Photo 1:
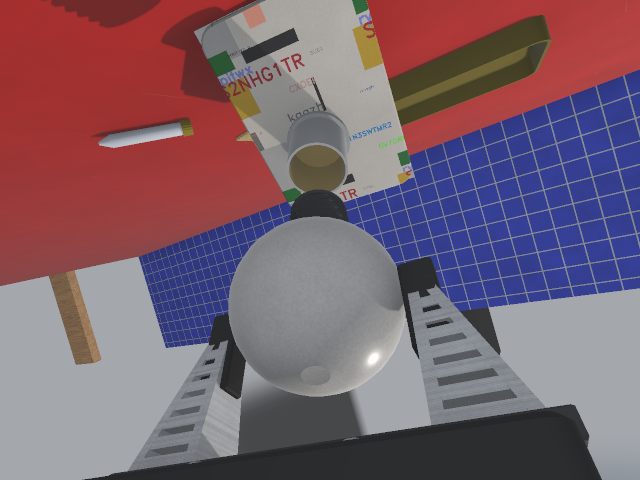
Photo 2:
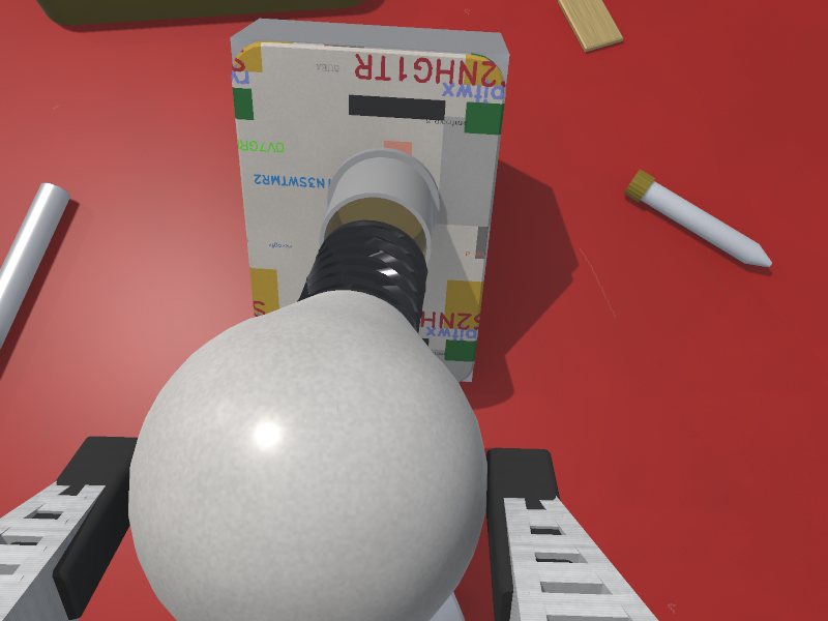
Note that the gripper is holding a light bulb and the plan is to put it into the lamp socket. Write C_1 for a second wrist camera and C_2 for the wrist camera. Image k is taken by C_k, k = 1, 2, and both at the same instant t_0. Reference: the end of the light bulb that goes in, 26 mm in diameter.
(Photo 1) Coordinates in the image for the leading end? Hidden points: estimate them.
(318, 213)
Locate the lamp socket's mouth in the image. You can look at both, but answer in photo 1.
(317, 170)
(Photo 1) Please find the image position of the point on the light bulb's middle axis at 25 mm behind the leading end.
(318, 244)
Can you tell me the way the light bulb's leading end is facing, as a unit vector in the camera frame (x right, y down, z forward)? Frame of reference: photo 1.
[0.01, -0.55, 0.83]
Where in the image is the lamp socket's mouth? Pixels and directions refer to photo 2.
(375, 245)
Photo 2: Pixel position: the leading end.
(373, 264)
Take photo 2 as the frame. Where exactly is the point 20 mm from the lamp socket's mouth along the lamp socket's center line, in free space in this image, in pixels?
(367, 282)
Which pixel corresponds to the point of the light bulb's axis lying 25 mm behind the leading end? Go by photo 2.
(353, 338)
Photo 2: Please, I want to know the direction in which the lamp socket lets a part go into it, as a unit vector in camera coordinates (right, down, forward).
[0.03, -0.53, 0.85]
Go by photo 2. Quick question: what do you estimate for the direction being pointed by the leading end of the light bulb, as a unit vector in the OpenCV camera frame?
[0.10, -0.64, 0.76]
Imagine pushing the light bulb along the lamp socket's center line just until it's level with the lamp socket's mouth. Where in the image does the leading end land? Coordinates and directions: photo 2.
(381, 220)
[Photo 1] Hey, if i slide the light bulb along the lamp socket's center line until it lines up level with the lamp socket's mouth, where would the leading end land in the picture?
(319, 183)
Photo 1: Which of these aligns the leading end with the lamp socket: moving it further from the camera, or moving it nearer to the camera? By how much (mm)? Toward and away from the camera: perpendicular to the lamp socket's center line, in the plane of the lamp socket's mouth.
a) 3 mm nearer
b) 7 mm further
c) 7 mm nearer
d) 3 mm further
c
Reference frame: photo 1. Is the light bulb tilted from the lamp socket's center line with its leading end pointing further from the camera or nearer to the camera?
Further
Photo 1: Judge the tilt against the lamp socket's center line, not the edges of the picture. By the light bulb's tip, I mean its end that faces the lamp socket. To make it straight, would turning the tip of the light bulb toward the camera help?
Yes
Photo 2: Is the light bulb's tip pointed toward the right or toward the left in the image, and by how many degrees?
Toward the right, 2.5°
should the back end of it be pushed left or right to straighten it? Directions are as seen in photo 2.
right
